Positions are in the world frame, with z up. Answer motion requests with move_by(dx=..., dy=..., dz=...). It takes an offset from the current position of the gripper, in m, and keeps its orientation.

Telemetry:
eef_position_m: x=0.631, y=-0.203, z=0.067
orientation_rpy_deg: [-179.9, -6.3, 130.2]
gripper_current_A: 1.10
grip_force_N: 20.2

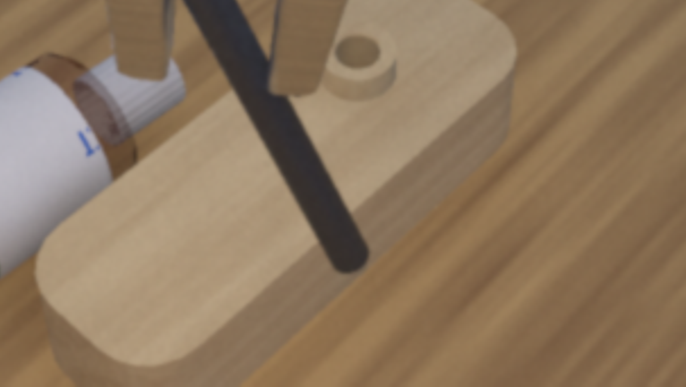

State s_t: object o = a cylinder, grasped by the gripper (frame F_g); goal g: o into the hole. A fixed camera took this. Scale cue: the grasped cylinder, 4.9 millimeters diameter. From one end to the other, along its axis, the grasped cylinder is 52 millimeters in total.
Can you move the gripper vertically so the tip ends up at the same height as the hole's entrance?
move_by(dx=0.000, dy=0.000, dz=-0.011)

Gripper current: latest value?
1.10 A
